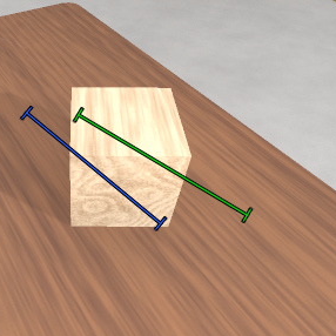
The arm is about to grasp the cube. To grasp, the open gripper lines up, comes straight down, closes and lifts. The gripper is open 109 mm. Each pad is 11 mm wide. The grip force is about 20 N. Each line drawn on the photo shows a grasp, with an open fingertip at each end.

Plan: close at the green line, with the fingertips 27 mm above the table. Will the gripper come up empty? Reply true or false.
true
